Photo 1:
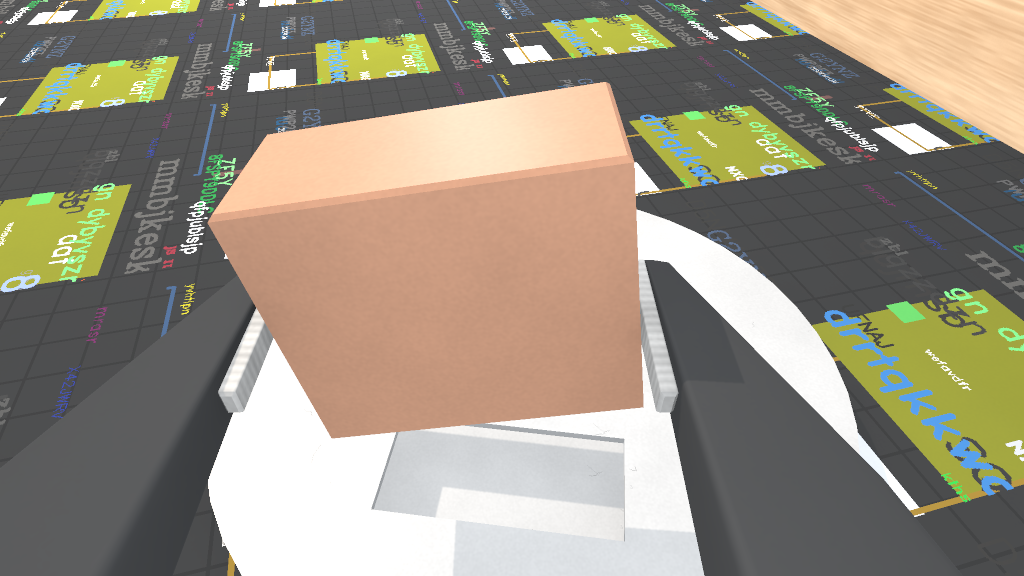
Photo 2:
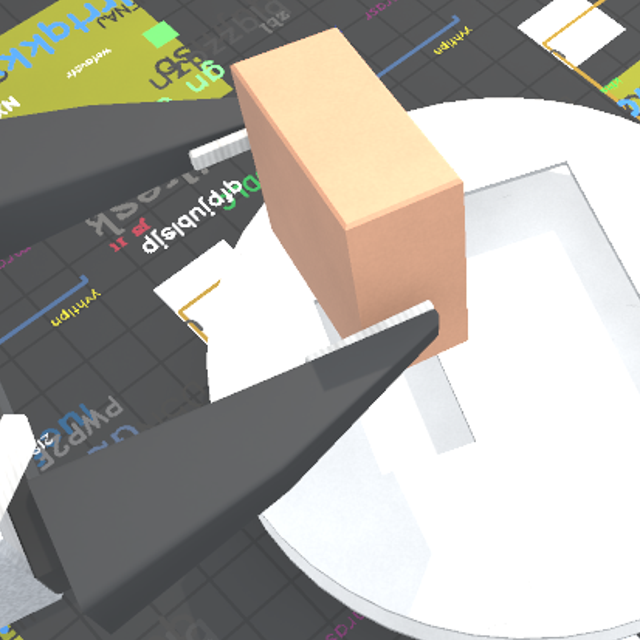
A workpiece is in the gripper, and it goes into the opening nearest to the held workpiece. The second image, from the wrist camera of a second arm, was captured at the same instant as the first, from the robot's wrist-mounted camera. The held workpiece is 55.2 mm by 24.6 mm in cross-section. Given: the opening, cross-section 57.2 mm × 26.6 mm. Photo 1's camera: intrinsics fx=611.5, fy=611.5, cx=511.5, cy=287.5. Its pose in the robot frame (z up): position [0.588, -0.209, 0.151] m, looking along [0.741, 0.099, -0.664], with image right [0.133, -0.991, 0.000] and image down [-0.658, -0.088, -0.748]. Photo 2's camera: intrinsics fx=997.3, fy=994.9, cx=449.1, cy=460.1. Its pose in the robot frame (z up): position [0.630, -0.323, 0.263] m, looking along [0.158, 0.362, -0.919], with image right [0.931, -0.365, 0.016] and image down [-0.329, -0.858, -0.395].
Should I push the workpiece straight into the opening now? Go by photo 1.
No. Swing the workpiece's back end 9 degrees to the right and 2 degrees nearer to the camera, pivoting on its leading end. Twist it 8 degrees clockwise, as seen from its back end. Move the workpiece 3.0 mm to the right and 3.7 mm further from the camera. Then guide it straight in.
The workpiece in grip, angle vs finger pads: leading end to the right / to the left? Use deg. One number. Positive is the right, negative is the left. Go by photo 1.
9
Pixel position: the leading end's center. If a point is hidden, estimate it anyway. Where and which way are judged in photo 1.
[486, 373]
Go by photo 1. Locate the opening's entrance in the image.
[503, 472]
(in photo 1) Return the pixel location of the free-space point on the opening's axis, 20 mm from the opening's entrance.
[503, 421]
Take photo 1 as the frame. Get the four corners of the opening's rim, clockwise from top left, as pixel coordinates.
[402, 414], [624, 438], [625, 541], [371, 509]
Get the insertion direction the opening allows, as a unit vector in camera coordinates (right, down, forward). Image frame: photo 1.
[0.00, 0.75, 0.66]
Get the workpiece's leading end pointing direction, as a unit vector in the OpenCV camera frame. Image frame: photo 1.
[0.16, 0.76, 0.63]
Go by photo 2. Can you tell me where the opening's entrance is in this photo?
[392, 369]
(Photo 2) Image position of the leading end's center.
[366, 284]
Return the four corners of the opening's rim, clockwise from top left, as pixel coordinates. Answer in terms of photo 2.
[313, 300], [401, 272], [476, 441], [382, 474]
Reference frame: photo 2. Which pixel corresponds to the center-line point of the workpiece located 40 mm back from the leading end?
[345, 150]
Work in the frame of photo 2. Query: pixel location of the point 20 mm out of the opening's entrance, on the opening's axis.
[389, 331]
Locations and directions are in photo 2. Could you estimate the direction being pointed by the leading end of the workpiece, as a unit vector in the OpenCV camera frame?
[0.04, 0.53, 0.85]
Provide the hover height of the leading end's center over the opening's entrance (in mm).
40.6 mm
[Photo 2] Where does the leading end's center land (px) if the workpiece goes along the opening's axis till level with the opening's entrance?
[375, 366]
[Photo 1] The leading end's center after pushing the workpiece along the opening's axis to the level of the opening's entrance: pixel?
[491, 486]
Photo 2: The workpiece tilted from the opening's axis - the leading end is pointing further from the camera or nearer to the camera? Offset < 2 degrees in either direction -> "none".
Nearer
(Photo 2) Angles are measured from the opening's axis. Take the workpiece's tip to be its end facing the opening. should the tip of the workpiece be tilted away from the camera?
yes
